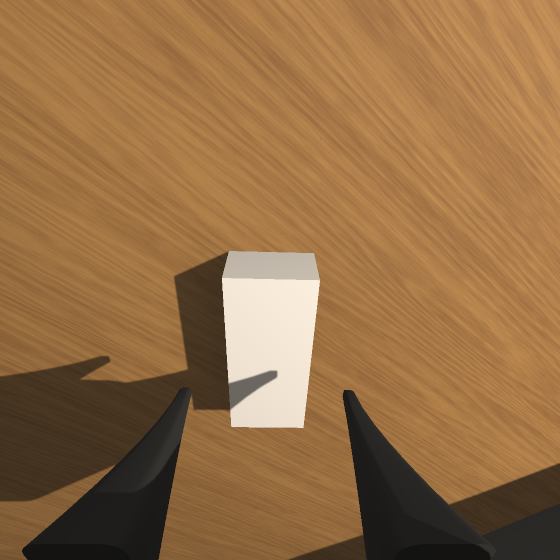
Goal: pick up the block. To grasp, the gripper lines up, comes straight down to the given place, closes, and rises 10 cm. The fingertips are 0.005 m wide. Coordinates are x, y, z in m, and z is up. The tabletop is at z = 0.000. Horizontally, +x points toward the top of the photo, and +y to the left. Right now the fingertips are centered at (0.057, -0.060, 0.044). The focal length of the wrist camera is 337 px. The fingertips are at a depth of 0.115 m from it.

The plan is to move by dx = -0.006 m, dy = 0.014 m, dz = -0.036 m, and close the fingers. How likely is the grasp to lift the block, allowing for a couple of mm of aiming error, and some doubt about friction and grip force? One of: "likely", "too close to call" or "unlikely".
unlikely

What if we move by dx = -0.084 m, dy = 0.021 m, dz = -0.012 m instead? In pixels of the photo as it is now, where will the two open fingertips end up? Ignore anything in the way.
(176, 487) and (280, 488)

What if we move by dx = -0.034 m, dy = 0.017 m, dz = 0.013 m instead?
(149, 486) and (294, 487)

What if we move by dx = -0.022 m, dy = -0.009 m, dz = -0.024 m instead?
(230, 381) and (349, 382)

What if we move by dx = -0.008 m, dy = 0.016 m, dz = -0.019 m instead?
(164, 368) and (294, 370)
